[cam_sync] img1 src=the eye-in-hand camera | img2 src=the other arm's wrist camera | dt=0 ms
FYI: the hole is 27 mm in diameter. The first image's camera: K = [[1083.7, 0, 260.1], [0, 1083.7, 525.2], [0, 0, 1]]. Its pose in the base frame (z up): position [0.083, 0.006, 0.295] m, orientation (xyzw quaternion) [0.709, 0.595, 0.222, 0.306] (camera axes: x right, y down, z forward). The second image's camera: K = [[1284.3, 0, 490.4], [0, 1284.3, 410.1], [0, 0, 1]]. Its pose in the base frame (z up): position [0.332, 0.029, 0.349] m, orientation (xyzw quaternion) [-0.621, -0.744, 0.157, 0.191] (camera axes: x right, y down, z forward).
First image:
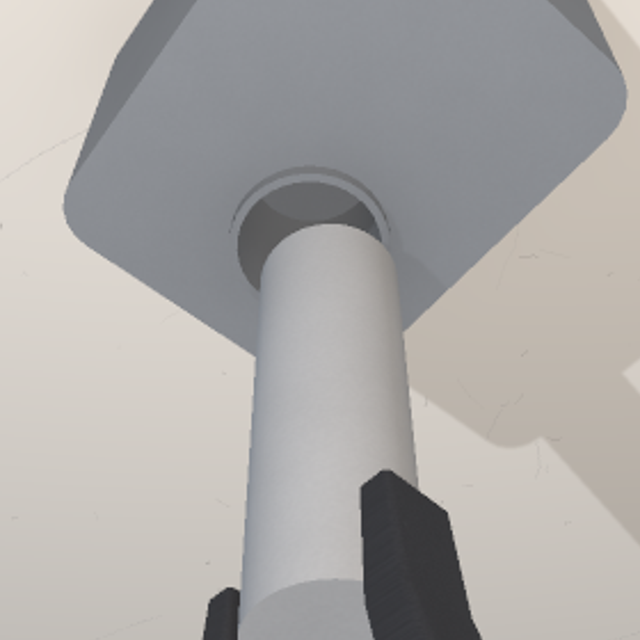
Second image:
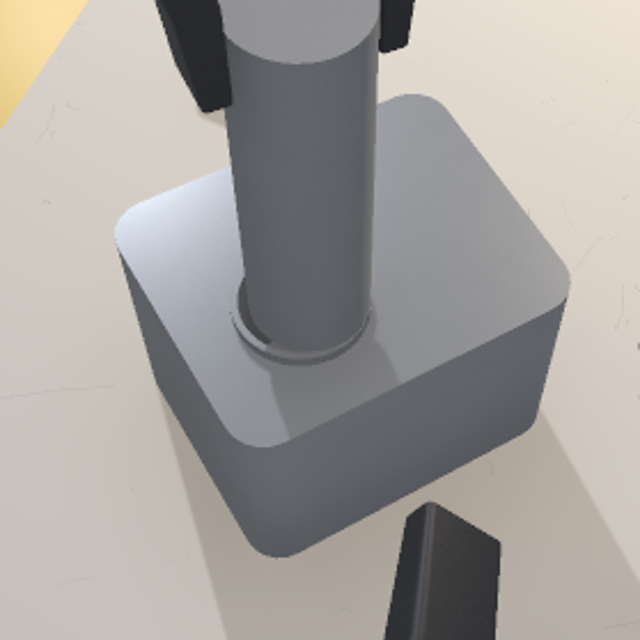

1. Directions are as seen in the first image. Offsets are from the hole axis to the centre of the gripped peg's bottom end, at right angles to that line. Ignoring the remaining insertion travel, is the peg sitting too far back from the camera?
Yes.

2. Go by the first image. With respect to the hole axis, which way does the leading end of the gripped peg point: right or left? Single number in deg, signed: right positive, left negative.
-1

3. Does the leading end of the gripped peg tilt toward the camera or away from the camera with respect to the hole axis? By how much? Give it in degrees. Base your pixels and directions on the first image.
0°

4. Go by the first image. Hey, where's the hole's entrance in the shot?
(309, 249)

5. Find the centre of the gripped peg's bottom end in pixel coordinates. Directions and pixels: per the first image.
(328, 285)

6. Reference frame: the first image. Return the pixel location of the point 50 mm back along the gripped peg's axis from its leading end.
(331, 466)

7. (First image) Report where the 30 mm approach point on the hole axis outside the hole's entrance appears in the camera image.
(306, 342)

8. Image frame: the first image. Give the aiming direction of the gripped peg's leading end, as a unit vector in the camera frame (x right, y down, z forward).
[0.04, -0.71, 0.71]

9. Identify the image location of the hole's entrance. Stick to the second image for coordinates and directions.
(300, 299)

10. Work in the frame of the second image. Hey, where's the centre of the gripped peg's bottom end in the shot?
(309, 299)

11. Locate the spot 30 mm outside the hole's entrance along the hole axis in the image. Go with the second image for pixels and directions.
(294, 214)

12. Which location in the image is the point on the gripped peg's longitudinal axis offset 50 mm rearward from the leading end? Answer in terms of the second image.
(302, 145)

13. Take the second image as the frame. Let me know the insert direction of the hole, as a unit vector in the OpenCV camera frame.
[-0.09, 0.47, 0.88]

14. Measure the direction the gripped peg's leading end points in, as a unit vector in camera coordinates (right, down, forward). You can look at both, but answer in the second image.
[-0.10, 0.46, 0.88]

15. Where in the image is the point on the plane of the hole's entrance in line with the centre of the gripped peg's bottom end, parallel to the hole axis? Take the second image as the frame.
(310, 317)

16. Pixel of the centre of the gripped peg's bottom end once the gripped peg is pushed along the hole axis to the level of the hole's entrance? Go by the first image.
(329, 265)

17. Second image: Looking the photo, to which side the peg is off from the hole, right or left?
Right

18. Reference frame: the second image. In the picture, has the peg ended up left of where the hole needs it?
No
